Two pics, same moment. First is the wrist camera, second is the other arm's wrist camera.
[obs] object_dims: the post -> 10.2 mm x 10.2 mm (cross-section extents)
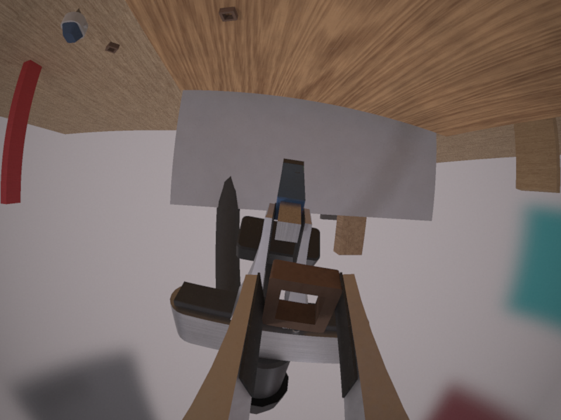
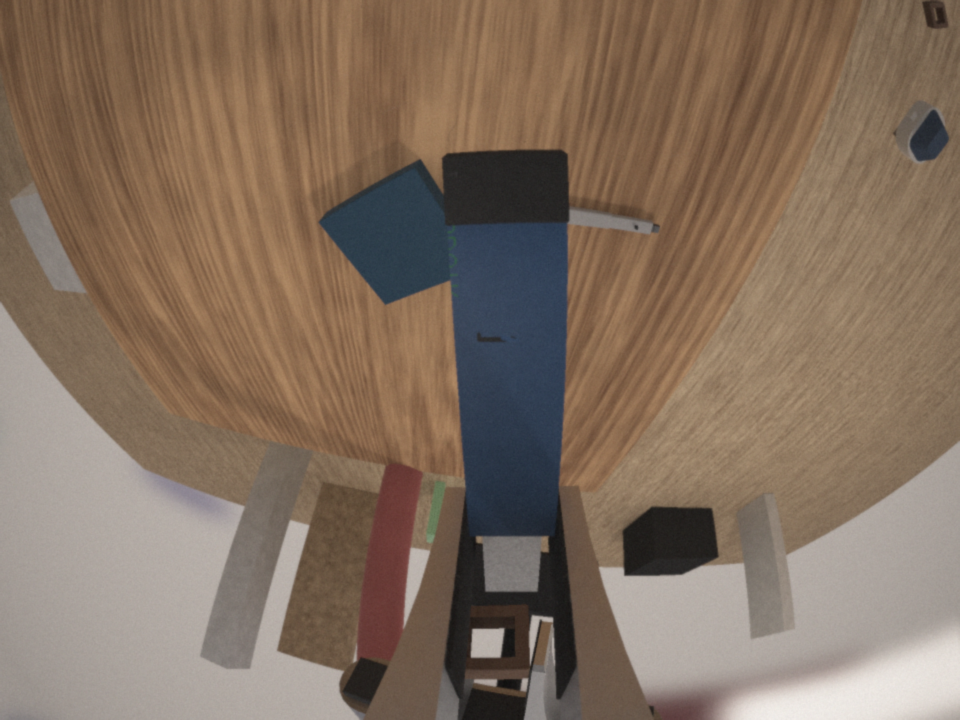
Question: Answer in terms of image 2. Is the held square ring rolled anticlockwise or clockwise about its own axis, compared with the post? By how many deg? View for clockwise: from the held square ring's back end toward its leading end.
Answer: clockwise, 1 degree
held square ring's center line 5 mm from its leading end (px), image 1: (299, 299)
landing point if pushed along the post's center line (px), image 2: (487, 559)
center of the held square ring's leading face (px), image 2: (491, 636)
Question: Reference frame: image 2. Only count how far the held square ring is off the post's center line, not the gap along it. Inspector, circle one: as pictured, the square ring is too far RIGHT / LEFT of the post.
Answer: Left
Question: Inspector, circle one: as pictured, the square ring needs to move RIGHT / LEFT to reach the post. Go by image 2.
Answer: Right
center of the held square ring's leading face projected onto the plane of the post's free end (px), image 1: (300, 227)
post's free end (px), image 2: (511, 572)
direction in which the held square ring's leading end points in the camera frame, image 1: [0.10, -0.40, 0.91]
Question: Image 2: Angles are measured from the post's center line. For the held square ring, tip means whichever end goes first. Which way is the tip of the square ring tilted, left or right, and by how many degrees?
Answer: Left, 3 degrees
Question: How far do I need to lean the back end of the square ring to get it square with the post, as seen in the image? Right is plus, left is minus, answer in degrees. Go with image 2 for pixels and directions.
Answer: -3°
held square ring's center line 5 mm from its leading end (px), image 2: (492, 643)
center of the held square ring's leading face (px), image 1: (300, 288)
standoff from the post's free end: 33.9 mm
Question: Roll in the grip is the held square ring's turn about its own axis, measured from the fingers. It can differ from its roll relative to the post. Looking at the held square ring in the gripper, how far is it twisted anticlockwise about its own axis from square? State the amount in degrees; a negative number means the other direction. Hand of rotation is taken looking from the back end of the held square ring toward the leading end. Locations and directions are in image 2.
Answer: -12
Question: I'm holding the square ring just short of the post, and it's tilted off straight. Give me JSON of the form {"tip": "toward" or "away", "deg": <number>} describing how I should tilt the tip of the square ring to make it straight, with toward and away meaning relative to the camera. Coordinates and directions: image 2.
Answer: {"tip": "away", "deg": 8}
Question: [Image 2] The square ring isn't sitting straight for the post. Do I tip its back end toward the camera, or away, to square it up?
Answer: Toward
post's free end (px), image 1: (287, 232)
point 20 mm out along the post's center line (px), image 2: (511, 621)
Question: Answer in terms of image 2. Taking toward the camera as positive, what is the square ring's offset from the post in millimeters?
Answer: -3.8 mm
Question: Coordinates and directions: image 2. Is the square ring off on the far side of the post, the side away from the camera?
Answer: Yes
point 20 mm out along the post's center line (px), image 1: (285, 264)
